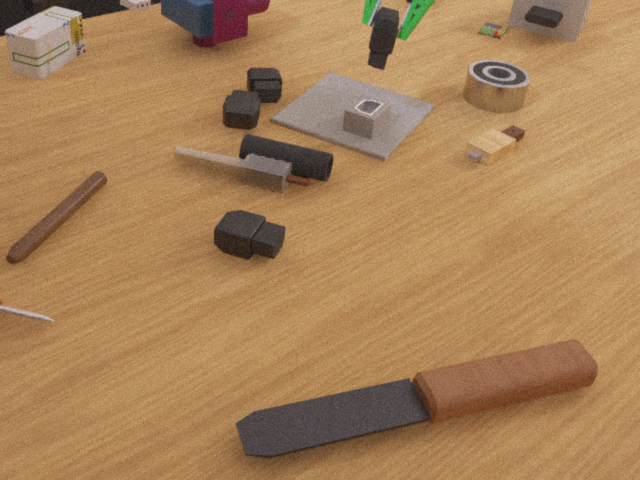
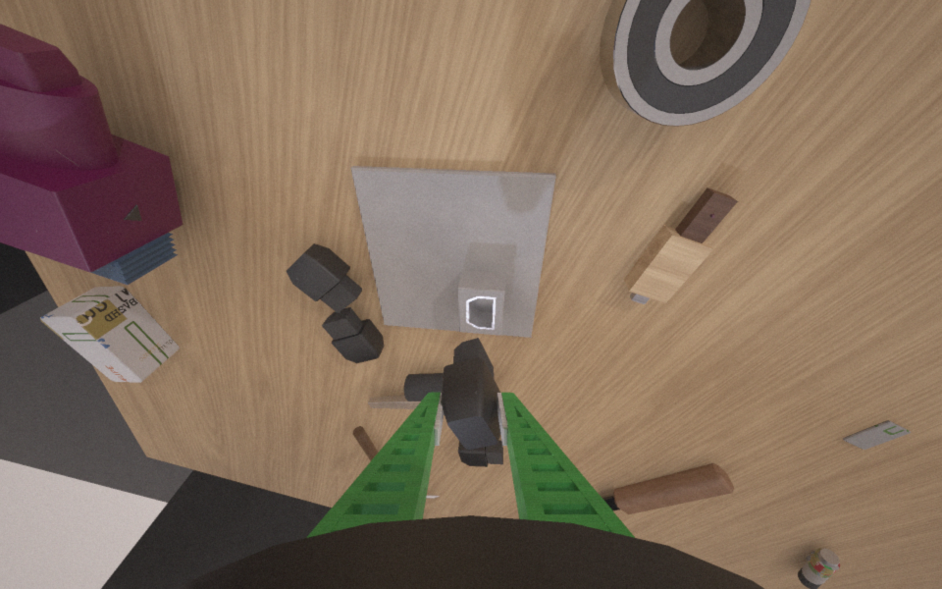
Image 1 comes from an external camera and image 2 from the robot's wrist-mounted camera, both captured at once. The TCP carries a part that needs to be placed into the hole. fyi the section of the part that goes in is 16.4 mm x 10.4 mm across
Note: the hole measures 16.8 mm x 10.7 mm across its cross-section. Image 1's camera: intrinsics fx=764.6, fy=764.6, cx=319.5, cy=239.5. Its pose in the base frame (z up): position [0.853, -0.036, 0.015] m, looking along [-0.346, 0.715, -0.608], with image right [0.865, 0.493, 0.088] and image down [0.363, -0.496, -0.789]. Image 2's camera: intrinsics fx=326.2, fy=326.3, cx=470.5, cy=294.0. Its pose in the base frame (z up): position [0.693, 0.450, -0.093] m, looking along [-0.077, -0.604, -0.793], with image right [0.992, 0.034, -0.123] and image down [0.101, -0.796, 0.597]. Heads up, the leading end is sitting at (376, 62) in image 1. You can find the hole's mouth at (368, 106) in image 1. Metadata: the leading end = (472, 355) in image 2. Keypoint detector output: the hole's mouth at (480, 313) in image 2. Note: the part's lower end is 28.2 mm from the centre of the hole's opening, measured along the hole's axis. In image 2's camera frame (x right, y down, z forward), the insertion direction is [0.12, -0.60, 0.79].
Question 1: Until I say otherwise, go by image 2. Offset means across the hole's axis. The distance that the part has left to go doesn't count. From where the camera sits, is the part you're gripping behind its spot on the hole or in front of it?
In front
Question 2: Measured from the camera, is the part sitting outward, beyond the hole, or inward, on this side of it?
Inward
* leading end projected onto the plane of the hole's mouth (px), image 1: (370, 104)
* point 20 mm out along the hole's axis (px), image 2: (475, 345)
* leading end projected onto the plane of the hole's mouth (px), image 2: (480, 307)
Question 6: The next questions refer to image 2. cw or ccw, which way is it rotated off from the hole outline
ccw
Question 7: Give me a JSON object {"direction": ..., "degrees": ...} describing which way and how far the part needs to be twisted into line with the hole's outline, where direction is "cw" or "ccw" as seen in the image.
{"direction": "cw", "degrees": 21}
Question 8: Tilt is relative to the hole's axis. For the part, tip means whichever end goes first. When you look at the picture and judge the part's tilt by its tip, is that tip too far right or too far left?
The tip is too far left.
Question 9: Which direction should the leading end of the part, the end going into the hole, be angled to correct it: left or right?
right
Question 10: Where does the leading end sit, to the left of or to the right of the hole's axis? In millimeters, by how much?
0 mm
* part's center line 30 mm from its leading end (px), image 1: (389, 15)
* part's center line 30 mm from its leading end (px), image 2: (473, 431)
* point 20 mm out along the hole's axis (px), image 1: (372, 76)
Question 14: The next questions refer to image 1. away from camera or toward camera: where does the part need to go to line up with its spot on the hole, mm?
toward camera, 3 mm
